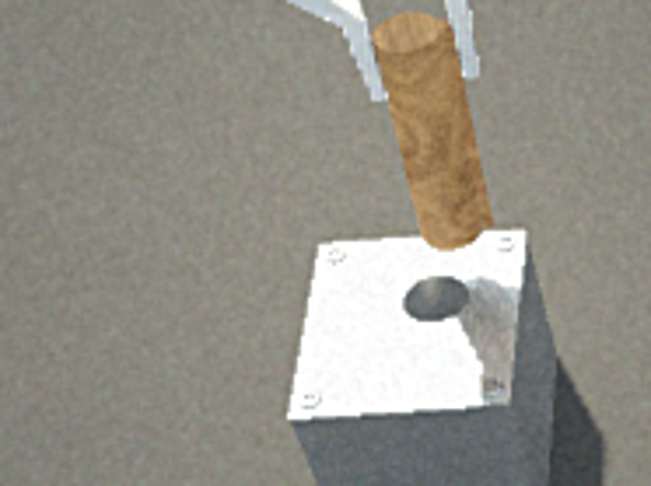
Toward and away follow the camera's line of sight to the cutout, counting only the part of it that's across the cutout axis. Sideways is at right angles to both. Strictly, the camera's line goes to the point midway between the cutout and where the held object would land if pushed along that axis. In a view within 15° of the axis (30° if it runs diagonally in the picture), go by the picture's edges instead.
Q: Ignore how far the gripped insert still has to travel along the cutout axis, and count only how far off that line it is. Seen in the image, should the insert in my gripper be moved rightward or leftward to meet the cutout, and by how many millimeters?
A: Leftward, 10.6 mm

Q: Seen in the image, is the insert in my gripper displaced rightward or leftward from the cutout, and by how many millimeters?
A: Rightward, 10.6 mm

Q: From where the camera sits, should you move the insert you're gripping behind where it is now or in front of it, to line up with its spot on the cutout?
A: In front

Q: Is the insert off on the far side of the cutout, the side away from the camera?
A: Yes

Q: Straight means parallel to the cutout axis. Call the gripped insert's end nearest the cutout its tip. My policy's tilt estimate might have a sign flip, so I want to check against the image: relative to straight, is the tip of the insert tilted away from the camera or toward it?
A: The tip is tilted toward the camera.

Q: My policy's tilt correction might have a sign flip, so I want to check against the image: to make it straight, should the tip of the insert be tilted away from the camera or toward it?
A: The tip should be tilted away from the camera.

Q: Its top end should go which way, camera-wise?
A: Toward the camera.

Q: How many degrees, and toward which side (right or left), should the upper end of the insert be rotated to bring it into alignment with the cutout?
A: 3° to the left

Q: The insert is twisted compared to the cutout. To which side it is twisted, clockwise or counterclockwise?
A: Counterclockwise

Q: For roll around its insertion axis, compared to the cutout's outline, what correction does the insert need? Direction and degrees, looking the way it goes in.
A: Clockwise 15°
